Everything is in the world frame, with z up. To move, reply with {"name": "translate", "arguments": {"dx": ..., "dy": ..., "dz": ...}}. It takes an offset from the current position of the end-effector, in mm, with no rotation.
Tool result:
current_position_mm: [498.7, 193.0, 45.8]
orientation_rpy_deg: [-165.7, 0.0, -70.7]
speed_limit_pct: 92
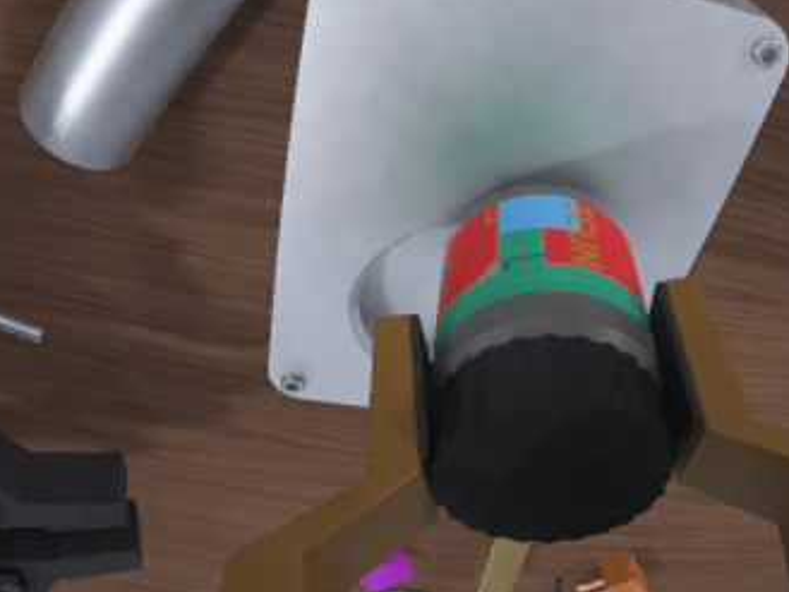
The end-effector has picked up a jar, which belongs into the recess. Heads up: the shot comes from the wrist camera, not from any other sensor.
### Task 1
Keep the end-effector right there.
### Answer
{"name": "translate", "arguments": {"dx": 0.0, "dy": 0.0, "dz": 0.0}}
